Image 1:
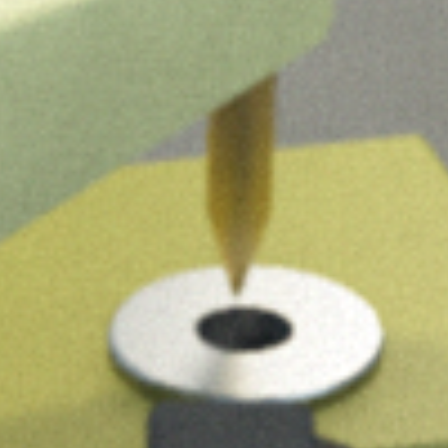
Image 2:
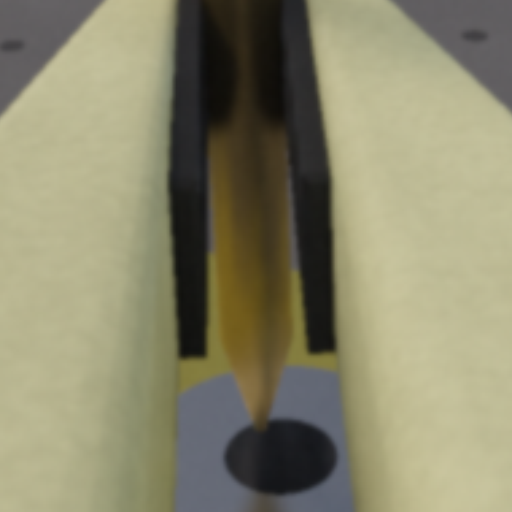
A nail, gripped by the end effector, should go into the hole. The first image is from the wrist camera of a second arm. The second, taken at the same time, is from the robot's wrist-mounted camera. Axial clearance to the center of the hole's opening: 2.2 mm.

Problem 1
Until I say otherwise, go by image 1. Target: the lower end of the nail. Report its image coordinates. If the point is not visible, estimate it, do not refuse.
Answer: [236, 296]
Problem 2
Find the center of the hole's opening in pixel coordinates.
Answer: [244, 329]
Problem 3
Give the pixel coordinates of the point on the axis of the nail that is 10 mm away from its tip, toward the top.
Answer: [239, 178]
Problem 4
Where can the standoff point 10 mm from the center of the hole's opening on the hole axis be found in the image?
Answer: [247, 212]
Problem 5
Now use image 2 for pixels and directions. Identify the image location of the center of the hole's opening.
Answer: [280, 455]
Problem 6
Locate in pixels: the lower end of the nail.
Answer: [260, 428]
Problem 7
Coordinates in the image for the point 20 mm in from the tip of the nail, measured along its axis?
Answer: [249, 170]
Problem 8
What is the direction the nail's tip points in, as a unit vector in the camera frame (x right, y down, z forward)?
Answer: [0.05, 0.94, 0.34]
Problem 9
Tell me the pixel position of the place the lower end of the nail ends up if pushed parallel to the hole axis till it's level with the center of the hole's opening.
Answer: [261, 454]
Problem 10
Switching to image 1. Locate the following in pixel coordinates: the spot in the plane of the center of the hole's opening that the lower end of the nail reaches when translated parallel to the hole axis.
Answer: [235, 321]
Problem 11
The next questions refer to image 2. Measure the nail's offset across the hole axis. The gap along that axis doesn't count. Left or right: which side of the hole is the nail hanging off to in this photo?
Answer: left
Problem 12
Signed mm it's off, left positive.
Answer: 1.3 mm
